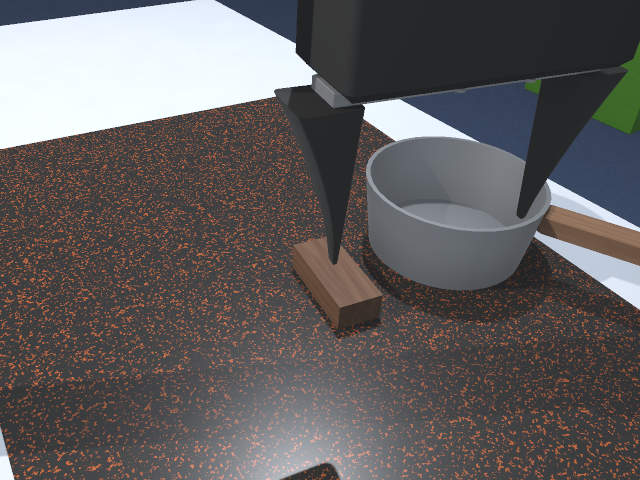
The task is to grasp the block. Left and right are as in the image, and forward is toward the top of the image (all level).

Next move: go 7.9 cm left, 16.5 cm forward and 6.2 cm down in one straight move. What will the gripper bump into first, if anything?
Nothing
